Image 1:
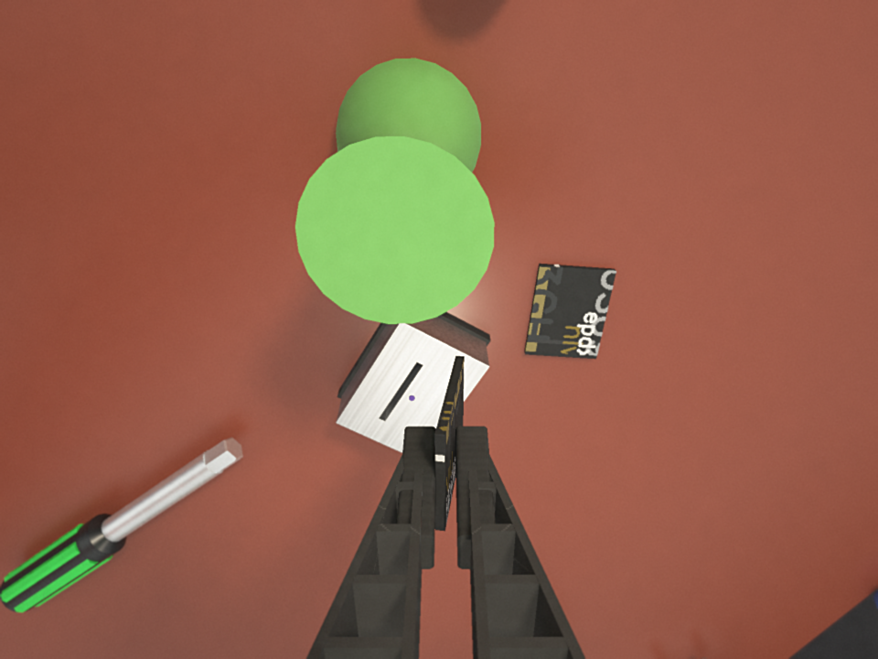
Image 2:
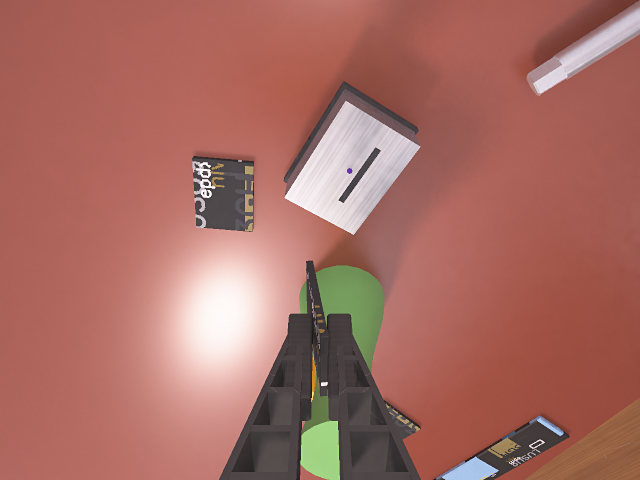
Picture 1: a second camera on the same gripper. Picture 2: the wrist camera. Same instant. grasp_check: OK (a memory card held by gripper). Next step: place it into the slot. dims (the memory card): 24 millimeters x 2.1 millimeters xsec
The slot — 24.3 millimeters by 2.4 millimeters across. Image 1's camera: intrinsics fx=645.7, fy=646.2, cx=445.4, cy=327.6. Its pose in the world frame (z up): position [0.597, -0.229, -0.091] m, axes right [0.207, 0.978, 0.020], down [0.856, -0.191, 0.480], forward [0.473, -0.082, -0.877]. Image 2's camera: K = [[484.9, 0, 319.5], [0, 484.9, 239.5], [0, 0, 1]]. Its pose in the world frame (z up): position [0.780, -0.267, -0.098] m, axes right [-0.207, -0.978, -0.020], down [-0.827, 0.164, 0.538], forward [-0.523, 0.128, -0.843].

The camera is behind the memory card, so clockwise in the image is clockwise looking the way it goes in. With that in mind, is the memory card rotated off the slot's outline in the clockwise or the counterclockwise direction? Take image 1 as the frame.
It's rotated off in the counterclockwise direction.
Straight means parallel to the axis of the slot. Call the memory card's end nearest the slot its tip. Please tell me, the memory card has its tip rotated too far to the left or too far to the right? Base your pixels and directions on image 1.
Too far to the right.
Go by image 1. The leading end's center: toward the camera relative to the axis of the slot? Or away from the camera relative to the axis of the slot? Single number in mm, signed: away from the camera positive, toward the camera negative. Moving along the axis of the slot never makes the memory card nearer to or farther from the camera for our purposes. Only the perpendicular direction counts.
-23.3
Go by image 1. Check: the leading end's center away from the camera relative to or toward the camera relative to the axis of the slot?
Toward
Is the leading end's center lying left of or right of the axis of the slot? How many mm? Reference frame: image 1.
Right, 16.0 mm
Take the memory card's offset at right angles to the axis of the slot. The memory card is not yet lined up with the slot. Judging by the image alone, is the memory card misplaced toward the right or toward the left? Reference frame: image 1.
Toward the right
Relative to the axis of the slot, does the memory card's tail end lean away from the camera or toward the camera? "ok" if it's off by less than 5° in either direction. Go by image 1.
ok
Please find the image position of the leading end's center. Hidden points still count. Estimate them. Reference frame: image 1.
(459, 399)
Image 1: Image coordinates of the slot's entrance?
(400, 392)
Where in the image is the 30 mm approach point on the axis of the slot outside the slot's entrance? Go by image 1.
(395, 456)
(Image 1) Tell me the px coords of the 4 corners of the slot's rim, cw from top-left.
(416, 361), (423, 365), (385, 421), (378, 418)
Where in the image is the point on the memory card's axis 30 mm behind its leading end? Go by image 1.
(441, 478)
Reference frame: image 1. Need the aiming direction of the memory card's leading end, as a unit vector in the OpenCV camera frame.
[0.14, -0.43, 0.89]
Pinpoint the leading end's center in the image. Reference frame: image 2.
(309, 289)
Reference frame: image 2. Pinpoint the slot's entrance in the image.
(359, 176)
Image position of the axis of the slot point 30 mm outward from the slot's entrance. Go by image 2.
(363, 217)
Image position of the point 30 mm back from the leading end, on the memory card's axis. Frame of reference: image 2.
(323, 362)
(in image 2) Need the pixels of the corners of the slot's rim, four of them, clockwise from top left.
(375, 147), (381, 150), (343, 203), (338, 200)
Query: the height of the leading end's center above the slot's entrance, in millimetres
36.7 mm
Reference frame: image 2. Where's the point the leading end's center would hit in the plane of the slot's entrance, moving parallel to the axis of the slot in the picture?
(313, 230)
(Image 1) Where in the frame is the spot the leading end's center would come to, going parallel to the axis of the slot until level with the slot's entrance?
(454, 326)
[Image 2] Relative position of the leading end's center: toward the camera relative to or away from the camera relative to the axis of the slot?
Away
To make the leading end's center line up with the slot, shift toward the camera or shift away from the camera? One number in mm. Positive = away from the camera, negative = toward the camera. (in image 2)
-22.4
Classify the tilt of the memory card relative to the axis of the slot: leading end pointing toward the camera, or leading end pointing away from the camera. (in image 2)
Toward
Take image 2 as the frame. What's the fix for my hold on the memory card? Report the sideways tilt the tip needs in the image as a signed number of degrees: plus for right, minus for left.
9°
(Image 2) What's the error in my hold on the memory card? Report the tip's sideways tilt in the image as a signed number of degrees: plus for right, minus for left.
-9°
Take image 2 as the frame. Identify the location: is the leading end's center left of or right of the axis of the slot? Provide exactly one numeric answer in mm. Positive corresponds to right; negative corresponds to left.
-17.2
